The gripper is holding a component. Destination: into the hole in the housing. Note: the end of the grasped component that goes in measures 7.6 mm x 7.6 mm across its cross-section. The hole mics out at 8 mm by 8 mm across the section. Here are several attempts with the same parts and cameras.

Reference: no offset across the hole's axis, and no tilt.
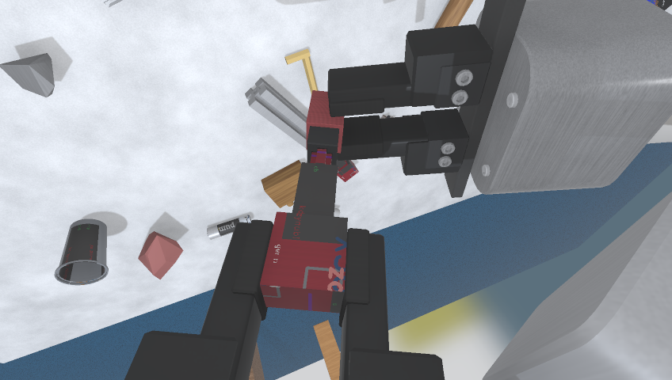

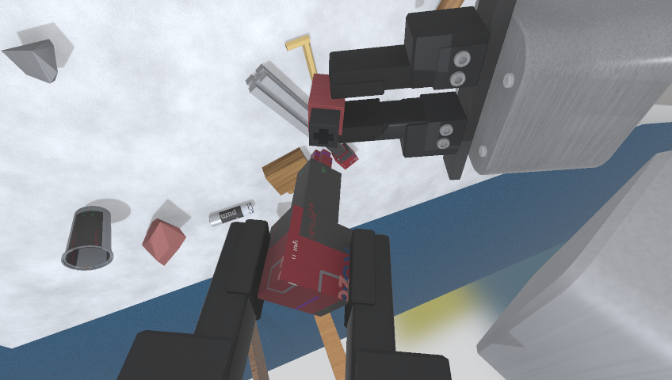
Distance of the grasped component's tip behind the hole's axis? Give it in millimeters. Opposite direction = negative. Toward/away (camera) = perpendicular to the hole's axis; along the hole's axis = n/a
+2.2
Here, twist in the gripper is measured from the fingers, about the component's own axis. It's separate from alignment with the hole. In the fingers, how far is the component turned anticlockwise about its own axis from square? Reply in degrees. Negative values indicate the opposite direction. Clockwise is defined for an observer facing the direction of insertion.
-31
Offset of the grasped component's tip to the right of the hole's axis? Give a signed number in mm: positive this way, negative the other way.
+0.2
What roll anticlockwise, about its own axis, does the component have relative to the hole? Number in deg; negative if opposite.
-31
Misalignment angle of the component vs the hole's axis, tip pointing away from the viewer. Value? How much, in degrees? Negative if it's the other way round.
+2
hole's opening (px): (323, 136)
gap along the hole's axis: 8.5 mm

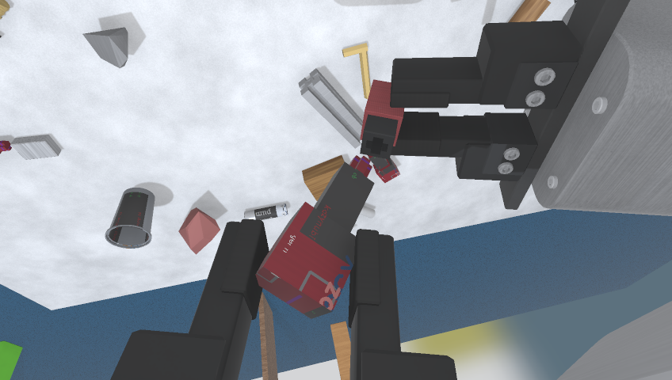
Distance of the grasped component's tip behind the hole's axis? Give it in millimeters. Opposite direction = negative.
+6.0
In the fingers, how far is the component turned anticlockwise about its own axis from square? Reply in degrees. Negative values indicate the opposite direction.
-23
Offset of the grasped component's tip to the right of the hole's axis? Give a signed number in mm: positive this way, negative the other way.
-3.8
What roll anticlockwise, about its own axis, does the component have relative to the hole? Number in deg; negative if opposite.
-24
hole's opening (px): (376, 146)
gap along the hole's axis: 4.3 mm

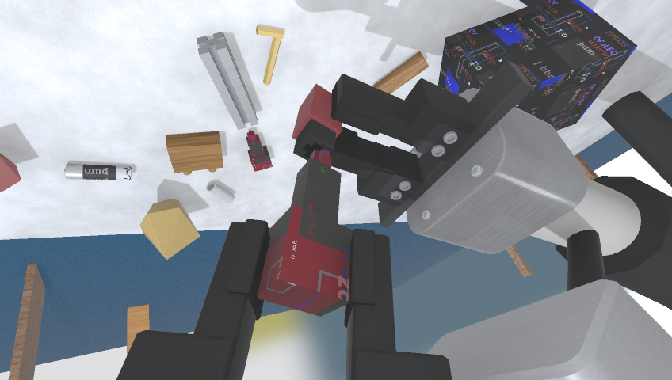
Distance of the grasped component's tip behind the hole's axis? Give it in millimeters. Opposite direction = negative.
+1.4
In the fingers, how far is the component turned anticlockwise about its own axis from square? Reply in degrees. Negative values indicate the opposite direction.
-30
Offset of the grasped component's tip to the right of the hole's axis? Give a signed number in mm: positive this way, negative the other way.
+3.3
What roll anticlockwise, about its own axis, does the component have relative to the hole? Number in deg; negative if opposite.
0
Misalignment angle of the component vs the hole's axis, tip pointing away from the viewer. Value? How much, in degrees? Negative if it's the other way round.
-2
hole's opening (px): (313, 151)
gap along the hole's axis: 0.3 mm

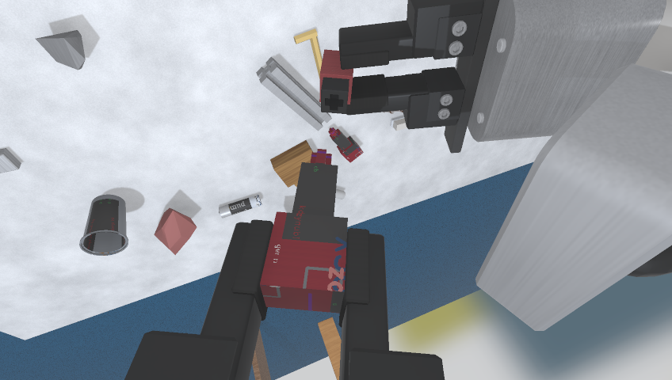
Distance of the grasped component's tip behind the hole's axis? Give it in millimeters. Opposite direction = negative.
+4.4
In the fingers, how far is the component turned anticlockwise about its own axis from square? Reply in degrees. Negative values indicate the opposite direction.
0
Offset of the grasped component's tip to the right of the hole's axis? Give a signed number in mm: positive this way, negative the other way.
-2.3
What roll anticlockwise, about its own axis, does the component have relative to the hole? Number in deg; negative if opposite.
-1
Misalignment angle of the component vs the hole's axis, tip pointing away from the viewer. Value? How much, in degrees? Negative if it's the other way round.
0
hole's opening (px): (334, 102)
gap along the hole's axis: 29.5 mm

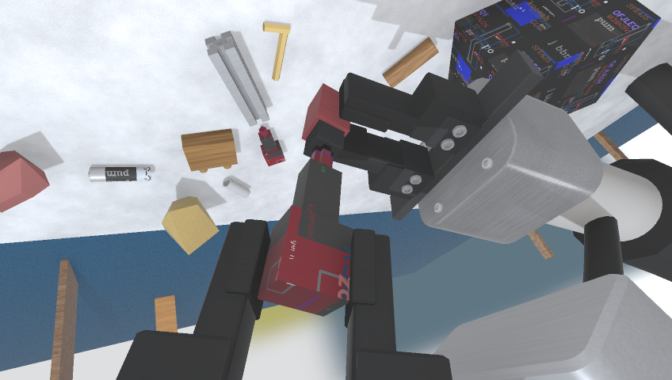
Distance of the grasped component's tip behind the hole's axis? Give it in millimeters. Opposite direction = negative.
0.0
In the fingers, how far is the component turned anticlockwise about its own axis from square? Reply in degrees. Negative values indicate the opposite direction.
-27
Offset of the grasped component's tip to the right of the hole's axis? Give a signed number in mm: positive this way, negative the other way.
0.0
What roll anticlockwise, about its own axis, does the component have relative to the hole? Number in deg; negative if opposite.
0
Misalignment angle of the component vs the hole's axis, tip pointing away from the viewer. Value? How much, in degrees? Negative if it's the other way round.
0
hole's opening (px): (322, 152)
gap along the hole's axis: 2.2 mm

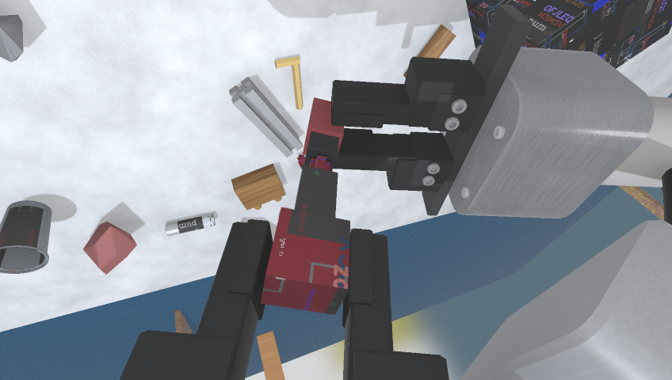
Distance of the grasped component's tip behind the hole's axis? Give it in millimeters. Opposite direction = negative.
0.0
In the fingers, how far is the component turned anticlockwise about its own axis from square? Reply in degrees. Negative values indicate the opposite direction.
-10
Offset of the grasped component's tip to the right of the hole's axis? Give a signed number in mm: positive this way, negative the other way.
0.0
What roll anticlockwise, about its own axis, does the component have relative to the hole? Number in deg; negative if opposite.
-1
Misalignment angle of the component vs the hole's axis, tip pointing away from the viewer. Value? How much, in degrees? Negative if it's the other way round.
+3
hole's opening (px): (320, 161)
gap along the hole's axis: 1.0 mm

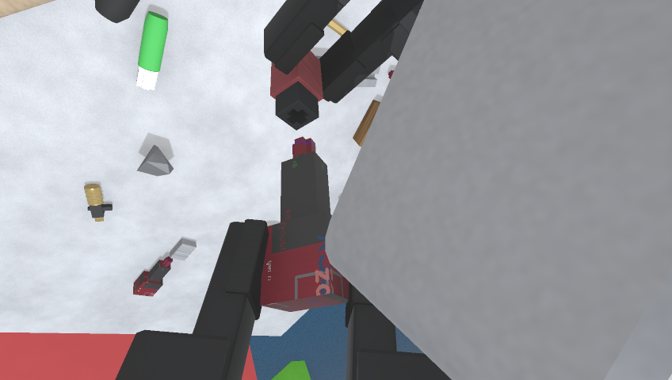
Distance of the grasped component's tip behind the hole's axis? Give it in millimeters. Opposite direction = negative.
+2.5
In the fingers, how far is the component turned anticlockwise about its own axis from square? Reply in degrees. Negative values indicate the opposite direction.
+27
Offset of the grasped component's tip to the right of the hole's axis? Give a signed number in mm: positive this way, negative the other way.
+2.1
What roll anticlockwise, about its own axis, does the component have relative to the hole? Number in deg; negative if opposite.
-12
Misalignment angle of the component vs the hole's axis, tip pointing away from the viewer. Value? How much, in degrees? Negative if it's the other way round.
0
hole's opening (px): (297, 116)
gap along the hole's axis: 10.5 mm
